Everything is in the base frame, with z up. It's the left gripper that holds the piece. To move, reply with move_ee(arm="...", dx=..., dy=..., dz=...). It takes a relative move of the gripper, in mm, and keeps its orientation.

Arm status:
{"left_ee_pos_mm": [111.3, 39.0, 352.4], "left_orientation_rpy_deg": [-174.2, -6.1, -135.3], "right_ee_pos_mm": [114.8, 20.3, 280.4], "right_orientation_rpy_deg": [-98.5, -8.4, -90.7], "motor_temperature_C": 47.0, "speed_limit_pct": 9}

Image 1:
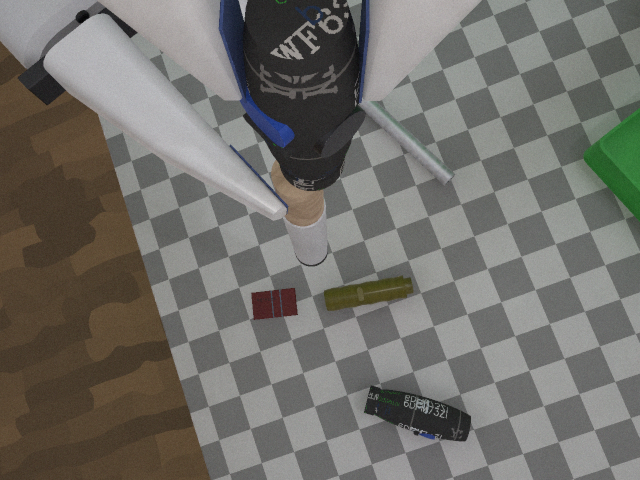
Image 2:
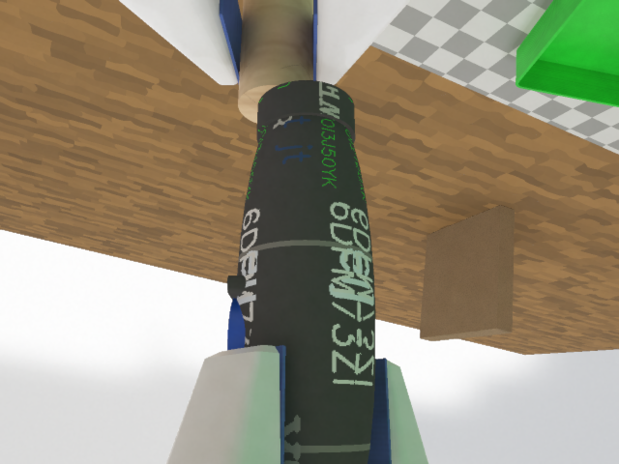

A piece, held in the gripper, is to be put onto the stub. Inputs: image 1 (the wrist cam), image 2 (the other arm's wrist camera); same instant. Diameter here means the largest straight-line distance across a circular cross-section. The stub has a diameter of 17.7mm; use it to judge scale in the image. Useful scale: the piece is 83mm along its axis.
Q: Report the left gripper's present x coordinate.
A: 111.3 mm
